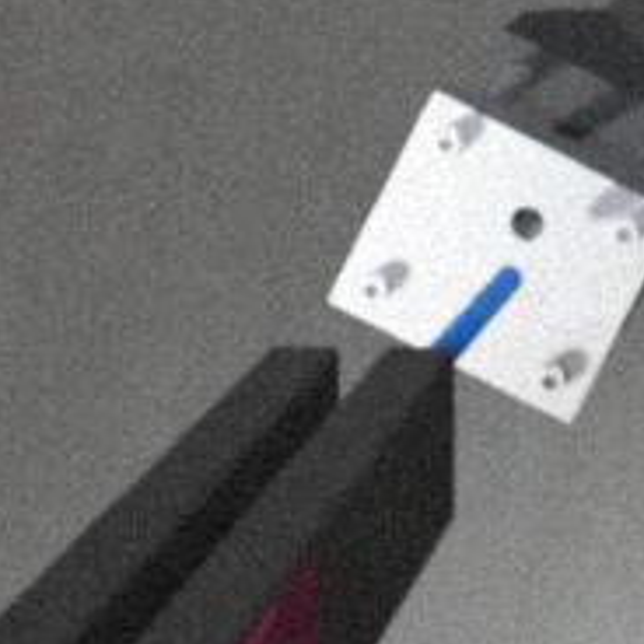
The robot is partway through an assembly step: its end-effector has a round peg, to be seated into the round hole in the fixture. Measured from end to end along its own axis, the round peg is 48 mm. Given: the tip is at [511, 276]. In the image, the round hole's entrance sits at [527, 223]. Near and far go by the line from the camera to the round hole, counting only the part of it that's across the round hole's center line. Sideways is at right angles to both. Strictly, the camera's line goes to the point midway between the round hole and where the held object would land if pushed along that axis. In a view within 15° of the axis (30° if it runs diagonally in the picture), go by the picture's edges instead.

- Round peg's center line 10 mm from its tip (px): [471, 322]
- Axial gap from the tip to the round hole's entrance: 5 mm
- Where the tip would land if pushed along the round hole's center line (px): [526, 256]
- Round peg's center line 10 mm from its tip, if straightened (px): [475, 324]
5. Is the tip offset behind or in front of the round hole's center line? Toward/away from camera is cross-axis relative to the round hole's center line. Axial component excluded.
Behind
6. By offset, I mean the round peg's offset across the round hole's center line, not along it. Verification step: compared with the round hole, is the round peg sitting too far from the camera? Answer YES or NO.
YES
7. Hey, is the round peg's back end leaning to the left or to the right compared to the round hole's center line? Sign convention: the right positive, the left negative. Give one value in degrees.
-4.1
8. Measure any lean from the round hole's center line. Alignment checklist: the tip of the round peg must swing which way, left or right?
left
